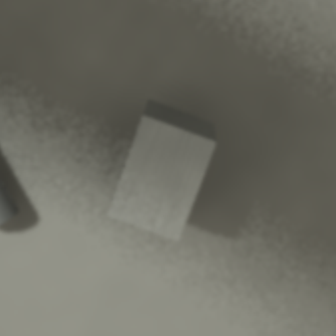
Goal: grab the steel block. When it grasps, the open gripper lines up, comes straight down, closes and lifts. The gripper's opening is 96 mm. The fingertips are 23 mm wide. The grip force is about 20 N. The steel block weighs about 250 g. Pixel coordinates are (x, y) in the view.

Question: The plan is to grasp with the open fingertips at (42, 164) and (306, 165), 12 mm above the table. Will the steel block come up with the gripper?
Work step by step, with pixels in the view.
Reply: Way in: clear.
The fingers overlap it by 22 mm from their tips.
Width at the pads: 26 mm
Once gripped, the pads press on it head-on.
Weight: about 250 g
Center of mass: (162, 167), 1 mm horizontally from the middle of where it's gripped
The pads can hold that.
Answer: Yes.
